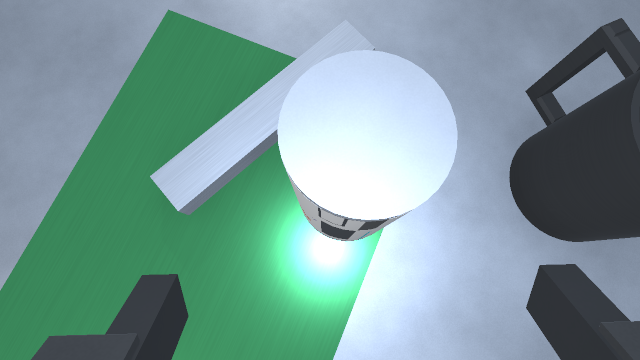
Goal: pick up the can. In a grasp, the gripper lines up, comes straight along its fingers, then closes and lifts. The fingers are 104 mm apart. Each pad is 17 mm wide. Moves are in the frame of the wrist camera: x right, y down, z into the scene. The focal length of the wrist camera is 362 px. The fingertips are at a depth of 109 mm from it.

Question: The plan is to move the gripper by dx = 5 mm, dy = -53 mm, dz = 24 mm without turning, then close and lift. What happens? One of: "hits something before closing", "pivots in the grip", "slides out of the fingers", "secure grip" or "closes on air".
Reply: secure grip

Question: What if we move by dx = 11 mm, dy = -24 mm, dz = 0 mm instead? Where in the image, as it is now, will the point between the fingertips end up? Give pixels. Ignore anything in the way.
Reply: (393, 208)

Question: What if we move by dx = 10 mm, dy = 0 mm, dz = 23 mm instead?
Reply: (378, 269)

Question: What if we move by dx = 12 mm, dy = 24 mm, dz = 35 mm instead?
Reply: (379, 322)

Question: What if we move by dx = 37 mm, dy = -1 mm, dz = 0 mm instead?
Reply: (479, 284)
